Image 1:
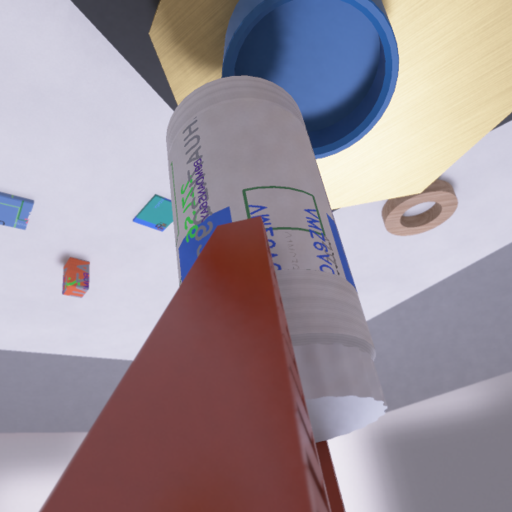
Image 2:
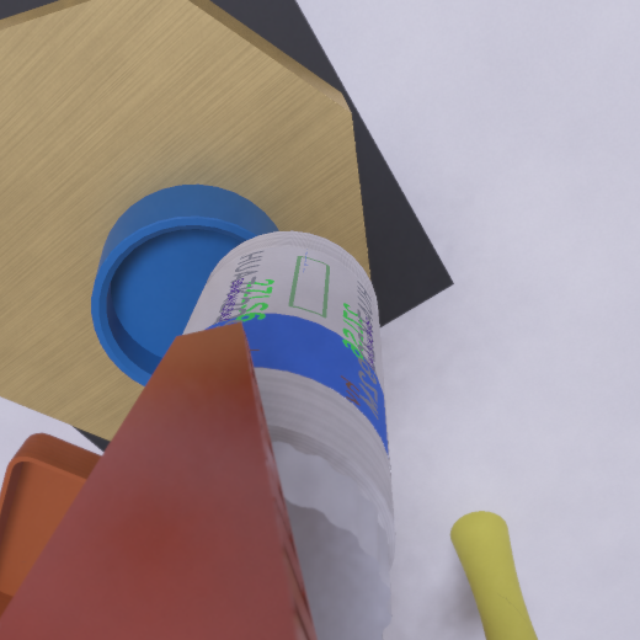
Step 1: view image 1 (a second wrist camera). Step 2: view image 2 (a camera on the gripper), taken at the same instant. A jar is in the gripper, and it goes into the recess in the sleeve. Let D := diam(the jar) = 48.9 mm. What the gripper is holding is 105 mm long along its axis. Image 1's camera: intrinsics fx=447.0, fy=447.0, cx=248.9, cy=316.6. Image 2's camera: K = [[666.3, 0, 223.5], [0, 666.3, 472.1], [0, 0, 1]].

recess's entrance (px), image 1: (308, 86)
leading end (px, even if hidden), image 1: (234, 137)
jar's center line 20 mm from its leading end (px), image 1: (243, 177)
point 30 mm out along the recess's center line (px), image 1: (314, 134)
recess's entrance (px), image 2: (195, 318)
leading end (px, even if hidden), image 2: (287, 318)
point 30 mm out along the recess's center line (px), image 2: (193, 376)
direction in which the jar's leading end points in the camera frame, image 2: [0.15, -0.60, 0.79]
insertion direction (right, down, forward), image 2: [-0.01, -0.70, 0.72]
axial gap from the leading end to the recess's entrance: 17 mm
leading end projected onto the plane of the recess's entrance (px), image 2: (283, 288)
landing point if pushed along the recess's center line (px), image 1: (236, 111)

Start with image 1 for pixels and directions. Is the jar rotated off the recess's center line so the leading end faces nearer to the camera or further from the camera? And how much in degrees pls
8 deg nearer

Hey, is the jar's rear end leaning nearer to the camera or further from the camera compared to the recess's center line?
further

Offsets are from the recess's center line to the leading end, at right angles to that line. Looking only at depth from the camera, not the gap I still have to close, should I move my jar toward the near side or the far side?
Toward the near side.

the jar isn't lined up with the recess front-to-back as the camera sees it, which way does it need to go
forward, toward the camera

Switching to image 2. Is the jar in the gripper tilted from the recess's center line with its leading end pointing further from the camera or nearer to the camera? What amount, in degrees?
8 deg further

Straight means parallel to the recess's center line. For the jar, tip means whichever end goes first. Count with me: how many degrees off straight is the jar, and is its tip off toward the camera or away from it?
8 degrees, away from the camera.
